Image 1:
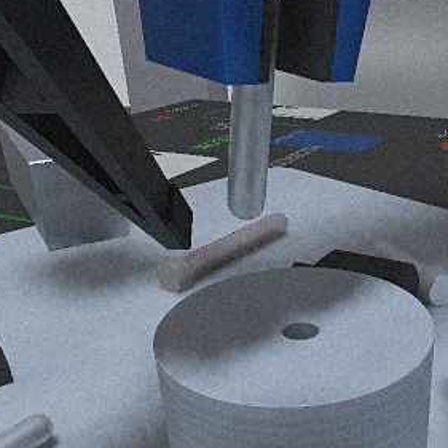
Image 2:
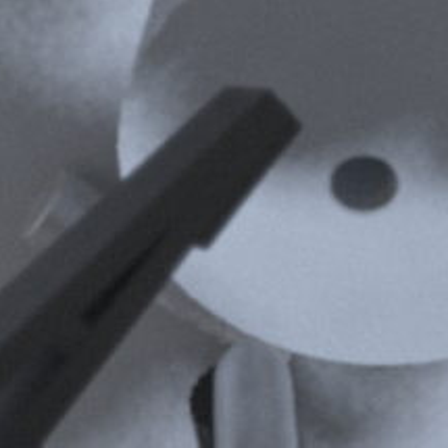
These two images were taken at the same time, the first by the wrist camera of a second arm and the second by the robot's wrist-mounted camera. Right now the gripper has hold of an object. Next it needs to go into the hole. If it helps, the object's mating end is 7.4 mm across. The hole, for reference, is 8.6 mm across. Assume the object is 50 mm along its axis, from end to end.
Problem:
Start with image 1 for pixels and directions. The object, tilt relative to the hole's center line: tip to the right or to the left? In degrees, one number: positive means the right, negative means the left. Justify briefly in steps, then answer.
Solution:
Tip at x=245, y=218
20 mm back along its center line: x=251, y=115
If it were straight, that would be at x=236, y=113
The difference has a component of 15.0 px to the right
At about 5.54 px/mm, that's 15.0 / 5.54 = 2.7 mm
Its rear end leans asin(2.7 / 20) = 8° that way, so its tip points to the left
Answer: -8

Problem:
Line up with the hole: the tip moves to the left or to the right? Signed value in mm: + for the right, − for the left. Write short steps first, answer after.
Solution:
Tip at x=245, y=218, hole at x=300, y=329
Gap along the axis ≈ 30.2 mm
Pushed straight in, it lands at x=256, y=350
Its miss has a component of 46.0 px to the left
Scale that way ≈ 4.46 px/mm
Offset = 46.0 / 4.46 = 10.3 mm
Answer: 10.3

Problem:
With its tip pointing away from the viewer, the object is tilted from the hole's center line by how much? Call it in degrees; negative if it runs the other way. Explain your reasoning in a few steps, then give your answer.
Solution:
If it were straight, the object would be seen about 71° from end-on
It's seen about 70° from end-on
Its rear end leans 71 - 70 = 1° toward the viewer, so its tip points away from the viewer
Answer: 1

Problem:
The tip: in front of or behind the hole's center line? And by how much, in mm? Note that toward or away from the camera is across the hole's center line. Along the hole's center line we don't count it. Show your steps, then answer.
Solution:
Image 1: tip at x=245, y=218, hole at x=300, y=329
Image 2: tip at x=251, y=351, hole at x=364, y=185
Let g be the gap along the axis, d the offset away from image 1's camera, and s the offset to the right in image 1
s ≈ -10.3 mm
In image 1 it looks 22.3 mm out along the axis: 0.87 g + 0.49 d + 0.02 s = 22.3
In image 2 it looks 15.4 mm out along the axis: 0.58 g - 0.52 d + 0.62 s = 15.4
Solving: g = 30.4 mm, d = -8.0 mm
Answer: In front, 8.0 mm
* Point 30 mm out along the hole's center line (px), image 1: x=295, y=205
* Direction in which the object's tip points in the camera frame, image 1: [-0.13, 0.88, 0.45]
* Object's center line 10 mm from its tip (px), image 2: x=255, y=441
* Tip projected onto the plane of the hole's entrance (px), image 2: x=261, y=173

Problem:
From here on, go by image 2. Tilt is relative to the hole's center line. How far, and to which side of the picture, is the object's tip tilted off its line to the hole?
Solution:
5° to the left

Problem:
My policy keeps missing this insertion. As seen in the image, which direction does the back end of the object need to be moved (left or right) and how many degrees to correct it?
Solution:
Left, 5 degrees
